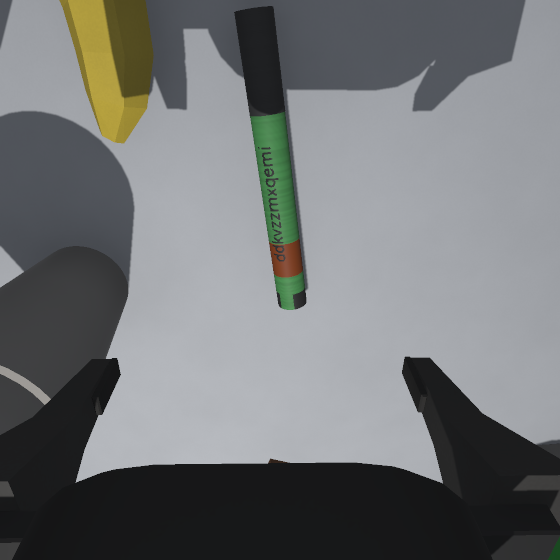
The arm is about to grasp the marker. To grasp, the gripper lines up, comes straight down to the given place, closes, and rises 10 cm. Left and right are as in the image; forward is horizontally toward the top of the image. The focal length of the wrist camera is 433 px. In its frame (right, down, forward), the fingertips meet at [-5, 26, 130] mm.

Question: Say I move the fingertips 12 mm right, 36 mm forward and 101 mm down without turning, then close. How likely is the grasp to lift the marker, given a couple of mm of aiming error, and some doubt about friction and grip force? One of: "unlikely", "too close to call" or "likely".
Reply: too close to call
